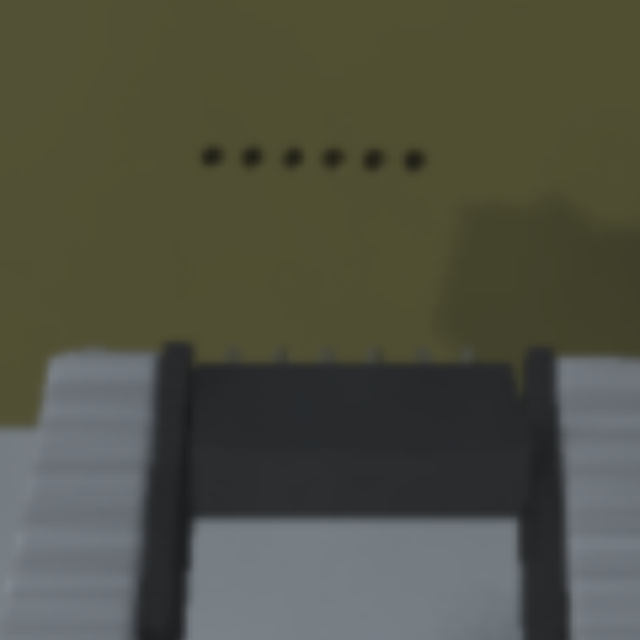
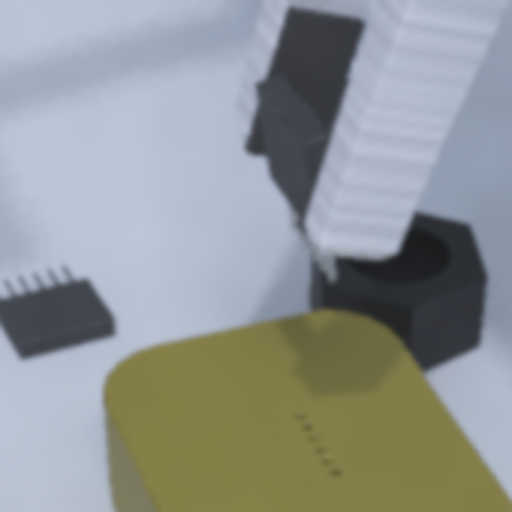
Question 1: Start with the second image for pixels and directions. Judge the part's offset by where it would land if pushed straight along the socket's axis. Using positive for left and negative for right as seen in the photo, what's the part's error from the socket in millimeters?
+1.2 mm
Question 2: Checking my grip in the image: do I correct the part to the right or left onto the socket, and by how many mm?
Right, 1.2 mm
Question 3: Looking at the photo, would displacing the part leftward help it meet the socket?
No
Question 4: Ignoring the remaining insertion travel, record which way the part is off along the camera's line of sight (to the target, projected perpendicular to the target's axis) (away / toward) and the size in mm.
Away, 2.3 mm
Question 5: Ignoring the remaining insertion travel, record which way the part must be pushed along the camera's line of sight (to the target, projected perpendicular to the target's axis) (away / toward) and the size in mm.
Toward, 2.3 mm
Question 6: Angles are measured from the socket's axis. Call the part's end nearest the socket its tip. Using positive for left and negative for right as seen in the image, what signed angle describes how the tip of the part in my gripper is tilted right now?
-8°
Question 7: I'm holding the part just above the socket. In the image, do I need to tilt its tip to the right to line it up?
No
